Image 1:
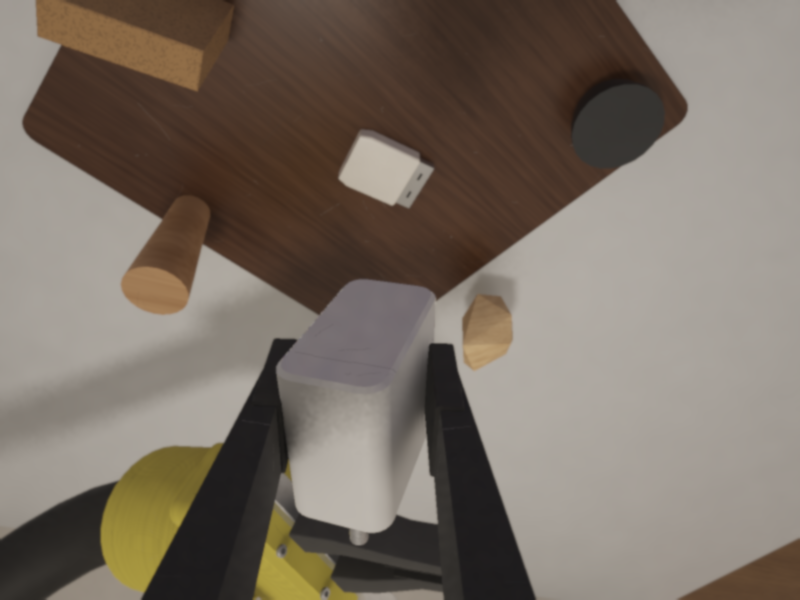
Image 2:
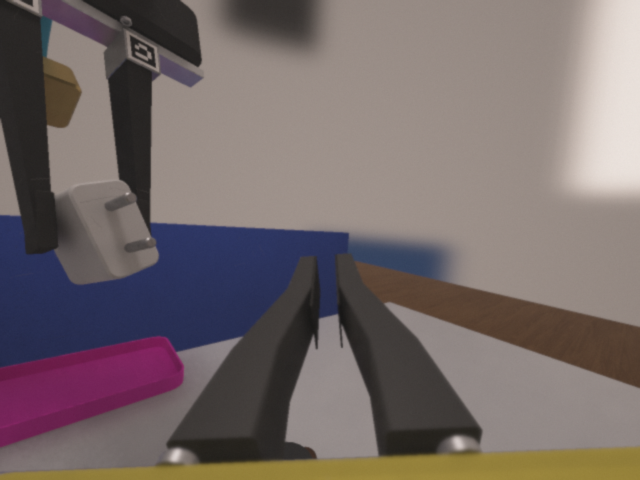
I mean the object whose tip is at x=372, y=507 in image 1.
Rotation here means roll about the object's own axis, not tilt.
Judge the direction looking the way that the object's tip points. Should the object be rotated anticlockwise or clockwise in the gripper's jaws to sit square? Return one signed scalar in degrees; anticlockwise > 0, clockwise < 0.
18
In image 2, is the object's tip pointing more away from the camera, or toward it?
toward
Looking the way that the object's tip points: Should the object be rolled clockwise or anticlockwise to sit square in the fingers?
anticlockwise
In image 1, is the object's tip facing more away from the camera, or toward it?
away
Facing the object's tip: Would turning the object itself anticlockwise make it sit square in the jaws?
no
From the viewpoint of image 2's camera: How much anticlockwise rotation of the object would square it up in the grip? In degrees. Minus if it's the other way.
-18
